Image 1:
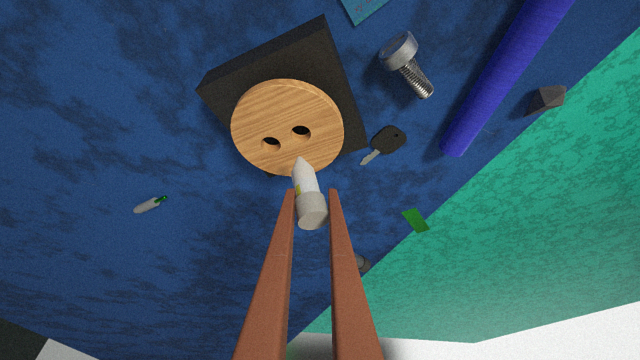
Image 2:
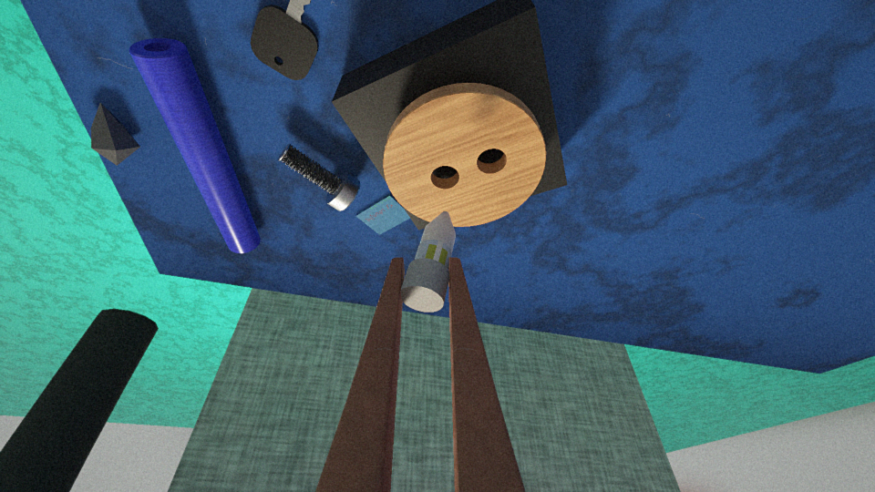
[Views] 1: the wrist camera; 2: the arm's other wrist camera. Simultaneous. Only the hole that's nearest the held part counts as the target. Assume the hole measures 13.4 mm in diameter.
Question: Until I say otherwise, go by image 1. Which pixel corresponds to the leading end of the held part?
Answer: (299, 158)

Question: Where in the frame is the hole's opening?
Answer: (300, 134)

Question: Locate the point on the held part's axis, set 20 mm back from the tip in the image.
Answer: (305, 183)

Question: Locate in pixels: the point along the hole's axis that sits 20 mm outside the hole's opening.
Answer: (299, 154)

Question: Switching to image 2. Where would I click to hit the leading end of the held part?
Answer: (445, 214)

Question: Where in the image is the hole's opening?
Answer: (445, 177)

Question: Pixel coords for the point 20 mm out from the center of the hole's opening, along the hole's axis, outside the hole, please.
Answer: (445, 206)

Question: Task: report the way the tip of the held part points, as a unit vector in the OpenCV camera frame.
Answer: [0.21, -0.73, 0.65]

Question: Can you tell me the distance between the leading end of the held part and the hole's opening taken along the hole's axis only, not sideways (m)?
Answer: 0.0237

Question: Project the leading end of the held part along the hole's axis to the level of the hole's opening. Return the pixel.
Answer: (444, 178)

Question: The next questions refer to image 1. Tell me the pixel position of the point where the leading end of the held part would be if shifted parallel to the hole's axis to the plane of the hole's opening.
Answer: (301, 133)

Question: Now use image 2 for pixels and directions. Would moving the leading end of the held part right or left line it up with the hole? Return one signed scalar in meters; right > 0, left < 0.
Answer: 0.0003

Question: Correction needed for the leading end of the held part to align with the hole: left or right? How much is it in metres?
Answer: 0.0003 m right

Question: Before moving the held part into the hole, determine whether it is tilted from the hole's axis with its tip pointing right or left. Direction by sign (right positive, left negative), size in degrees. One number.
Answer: 12

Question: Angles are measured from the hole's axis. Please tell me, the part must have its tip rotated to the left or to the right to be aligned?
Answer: To the left.
